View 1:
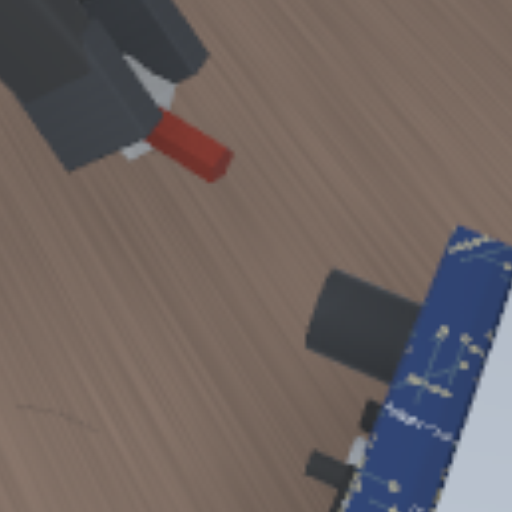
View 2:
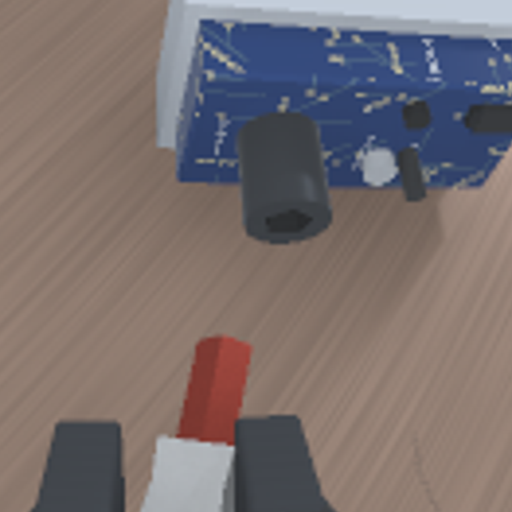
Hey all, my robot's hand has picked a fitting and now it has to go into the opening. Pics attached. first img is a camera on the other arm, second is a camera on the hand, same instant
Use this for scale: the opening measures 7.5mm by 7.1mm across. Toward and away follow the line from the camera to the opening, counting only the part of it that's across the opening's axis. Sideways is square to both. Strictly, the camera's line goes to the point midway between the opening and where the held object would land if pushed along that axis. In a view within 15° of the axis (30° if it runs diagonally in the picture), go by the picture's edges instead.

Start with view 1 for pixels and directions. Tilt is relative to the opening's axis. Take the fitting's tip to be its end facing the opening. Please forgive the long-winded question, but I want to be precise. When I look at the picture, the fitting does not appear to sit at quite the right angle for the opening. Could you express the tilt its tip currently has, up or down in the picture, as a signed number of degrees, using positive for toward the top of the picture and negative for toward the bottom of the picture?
-9.4°
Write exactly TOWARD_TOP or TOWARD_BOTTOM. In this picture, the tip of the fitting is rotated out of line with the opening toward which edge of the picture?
TOWARD_BOTTOM
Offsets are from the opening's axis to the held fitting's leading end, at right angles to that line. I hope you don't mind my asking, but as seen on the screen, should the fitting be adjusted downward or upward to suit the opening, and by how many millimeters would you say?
Downward, 15.0 mm
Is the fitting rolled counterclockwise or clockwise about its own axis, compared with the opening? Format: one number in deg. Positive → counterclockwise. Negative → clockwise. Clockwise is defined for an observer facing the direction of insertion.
16.7
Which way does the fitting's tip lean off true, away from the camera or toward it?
Toward
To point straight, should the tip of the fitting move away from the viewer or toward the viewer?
away
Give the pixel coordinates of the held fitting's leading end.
(222, 165)
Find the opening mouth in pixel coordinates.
(320, 307)
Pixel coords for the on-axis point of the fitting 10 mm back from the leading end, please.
(176, 136)
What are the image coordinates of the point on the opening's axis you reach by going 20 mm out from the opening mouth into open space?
(209, 259)
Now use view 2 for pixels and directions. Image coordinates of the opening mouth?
(288, 222)
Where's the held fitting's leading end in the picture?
(226, 345)
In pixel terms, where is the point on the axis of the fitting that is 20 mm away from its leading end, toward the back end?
(195, 494)
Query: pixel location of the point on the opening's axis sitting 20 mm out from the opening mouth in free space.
(301, 344)
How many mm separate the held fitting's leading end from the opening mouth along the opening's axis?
23.8 mm
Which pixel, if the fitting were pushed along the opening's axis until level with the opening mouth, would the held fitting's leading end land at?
(216, 189)
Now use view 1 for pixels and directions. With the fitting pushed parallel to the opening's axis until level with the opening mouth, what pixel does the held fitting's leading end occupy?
(352, 218)
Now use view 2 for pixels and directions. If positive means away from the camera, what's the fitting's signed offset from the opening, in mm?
-11.4 mm
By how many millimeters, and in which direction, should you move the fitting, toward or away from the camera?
11.4 mm away from the camera
